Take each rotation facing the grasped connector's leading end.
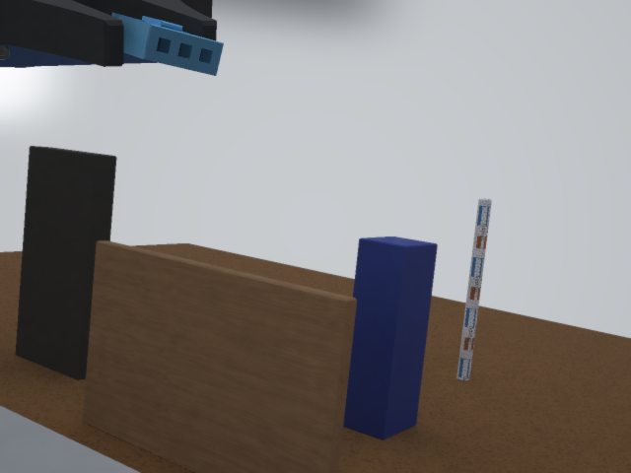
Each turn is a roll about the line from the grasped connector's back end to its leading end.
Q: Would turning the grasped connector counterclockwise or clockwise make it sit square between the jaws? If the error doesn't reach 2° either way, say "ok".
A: Counterclockwise
